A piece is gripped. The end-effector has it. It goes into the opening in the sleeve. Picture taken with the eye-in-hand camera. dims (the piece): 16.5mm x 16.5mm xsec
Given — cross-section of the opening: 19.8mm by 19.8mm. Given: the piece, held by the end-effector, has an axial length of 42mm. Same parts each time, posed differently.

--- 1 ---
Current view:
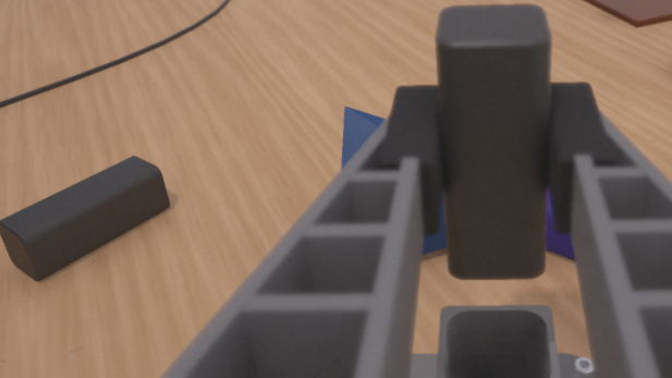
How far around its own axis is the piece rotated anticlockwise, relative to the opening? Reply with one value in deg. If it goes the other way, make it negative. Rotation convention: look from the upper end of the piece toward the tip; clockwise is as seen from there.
0.0
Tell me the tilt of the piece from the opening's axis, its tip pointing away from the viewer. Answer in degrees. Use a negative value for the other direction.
0.0
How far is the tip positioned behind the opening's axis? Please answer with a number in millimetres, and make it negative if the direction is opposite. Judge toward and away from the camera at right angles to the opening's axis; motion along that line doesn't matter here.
0.0
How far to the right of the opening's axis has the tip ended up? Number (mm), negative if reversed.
0.0

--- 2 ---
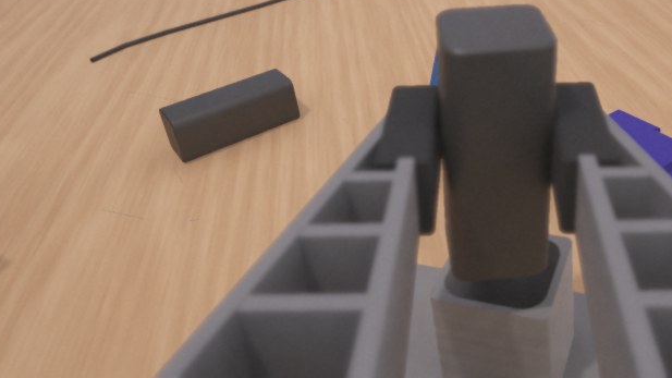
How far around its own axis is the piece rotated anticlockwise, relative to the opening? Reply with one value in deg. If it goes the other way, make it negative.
+26.3
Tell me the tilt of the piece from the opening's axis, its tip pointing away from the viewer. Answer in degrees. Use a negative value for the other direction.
+0.6
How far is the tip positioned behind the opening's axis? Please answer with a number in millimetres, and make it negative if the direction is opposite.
-6.5
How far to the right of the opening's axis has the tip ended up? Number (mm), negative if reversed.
-1.3

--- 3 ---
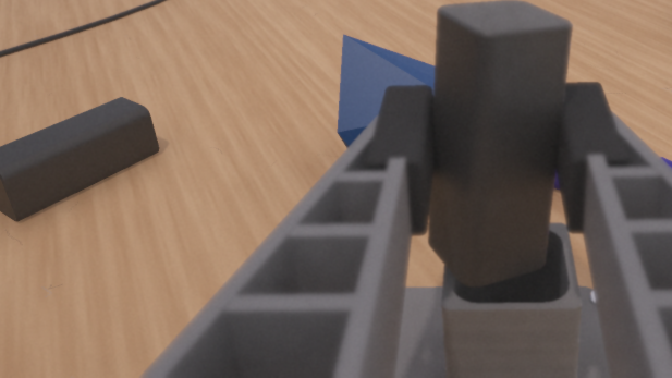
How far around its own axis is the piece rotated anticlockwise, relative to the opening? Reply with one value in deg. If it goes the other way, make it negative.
+29.2
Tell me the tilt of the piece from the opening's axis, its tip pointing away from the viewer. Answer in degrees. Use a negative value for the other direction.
-5.1
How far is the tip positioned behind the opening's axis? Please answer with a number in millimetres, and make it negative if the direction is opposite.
-0.4
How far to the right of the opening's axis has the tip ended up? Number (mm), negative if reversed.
-4.1

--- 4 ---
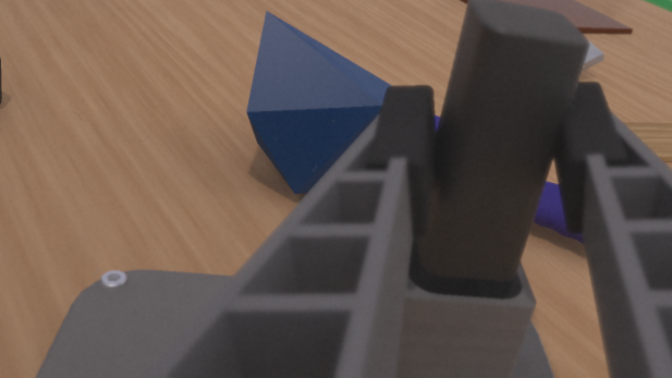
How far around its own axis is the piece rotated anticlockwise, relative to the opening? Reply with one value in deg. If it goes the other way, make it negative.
0.0
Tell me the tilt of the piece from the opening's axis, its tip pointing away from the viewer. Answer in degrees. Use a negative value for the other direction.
+0.1
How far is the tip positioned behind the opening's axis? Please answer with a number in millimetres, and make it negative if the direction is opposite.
+0.1

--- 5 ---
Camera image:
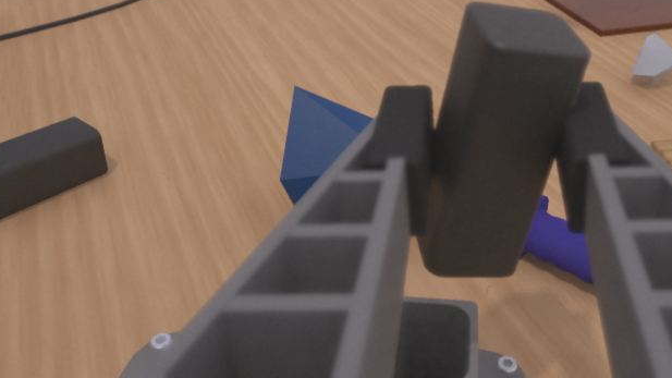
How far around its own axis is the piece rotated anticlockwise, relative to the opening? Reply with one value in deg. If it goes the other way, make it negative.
+15.4
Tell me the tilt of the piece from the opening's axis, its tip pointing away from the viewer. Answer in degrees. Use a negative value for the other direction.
+0.4
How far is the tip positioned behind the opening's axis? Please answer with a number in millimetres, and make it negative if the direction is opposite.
+0.2
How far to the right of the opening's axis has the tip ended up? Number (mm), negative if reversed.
+6.7

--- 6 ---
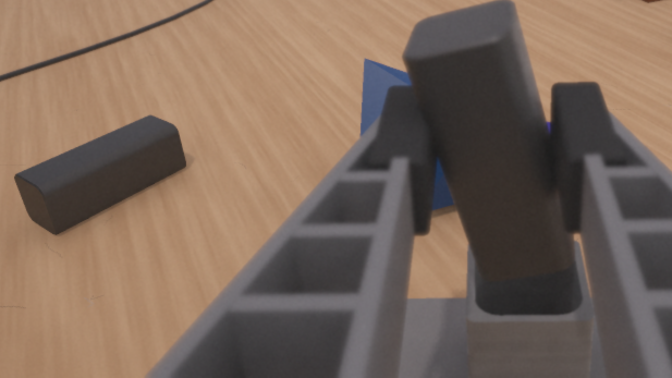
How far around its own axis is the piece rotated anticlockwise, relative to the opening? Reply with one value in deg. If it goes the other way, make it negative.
-4.3
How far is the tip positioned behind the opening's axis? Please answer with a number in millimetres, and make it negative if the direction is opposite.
-5.7
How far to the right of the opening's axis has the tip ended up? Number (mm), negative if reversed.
+0.1

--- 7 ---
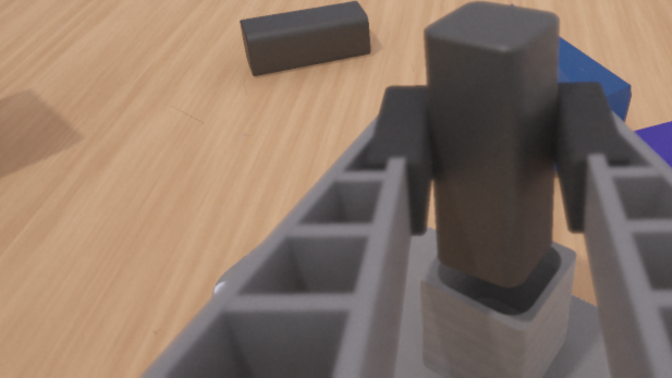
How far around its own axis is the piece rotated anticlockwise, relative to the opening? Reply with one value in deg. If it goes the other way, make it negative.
+2.4
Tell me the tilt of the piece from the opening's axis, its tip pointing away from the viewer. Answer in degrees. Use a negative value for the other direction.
-6.3
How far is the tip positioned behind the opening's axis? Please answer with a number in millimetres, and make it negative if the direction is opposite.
-5.6
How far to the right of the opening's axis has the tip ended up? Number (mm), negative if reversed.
-0.9

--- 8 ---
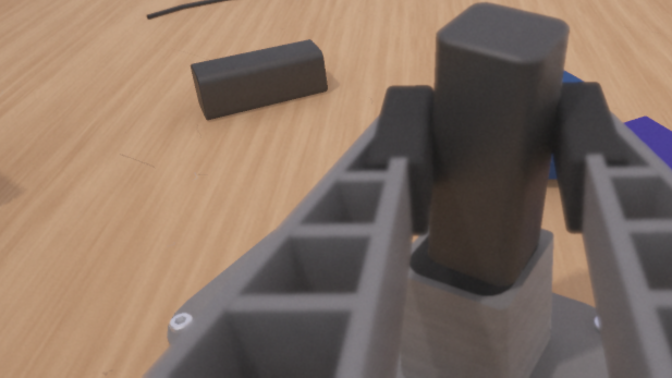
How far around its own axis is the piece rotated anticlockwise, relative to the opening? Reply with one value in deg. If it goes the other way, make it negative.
+2.3
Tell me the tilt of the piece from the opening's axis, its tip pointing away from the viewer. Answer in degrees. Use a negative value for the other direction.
+3.6
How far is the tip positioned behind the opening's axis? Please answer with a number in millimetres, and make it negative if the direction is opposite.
-0.9
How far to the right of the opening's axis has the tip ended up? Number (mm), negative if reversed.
+1.8
